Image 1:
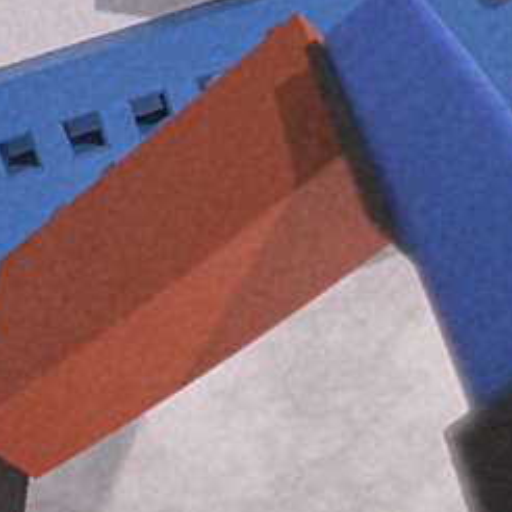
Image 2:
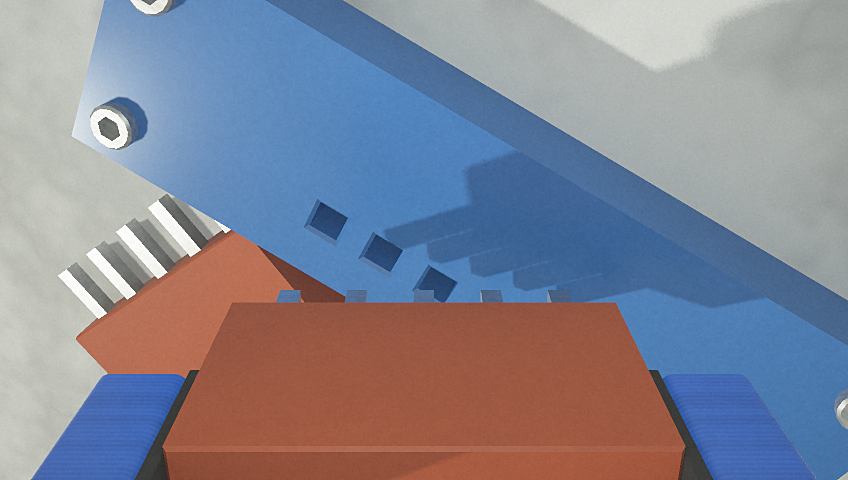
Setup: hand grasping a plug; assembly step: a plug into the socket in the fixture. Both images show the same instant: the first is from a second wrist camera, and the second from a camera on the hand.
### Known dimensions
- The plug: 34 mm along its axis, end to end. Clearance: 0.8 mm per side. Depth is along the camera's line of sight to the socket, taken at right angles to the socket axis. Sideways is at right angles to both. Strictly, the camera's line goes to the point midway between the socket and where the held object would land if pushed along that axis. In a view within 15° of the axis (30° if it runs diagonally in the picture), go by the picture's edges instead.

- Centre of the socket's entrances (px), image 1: (151, 114)
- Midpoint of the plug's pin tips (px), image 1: (166, 129)
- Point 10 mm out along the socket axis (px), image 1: (161, 135)
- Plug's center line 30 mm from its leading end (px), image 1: (170, 308)
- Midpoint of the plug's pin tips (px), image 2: (423, 299)
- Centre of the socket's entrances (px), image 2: (436, 287)
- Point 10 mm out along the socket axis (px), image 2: (415, 333)
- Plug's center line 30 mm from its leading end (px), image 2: (423, 461)
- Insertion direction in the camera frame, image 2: [0.26, -0.48, 0.84]
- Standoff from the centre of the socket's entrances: 5 mm
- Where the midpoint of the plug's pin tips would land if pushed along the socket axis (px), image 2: (433, 278)
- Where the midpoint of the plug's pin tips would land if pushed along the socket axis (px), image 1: (161, 119)
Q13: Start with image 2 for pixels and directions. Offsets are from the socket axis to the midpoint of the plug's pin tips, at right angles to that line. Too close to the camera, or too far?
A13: Too close.
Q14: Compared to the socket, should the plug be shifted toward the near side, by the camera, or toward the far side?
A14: Toward the far side, 1 mm.
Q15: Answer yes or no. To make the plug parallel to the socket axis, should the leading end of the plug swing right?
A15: Yes
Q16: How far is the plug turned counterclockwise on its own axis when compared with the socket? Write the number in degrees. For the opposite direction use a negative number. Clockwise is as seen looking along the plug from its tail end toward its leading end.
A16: 28
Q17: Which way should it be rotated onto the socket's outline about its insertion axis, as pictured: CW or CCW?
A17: CW
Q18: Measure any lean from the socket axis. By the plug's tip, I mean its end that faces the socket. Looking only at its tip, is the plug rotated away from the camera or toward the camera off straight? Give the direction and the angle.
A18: Away from the camera, 12°
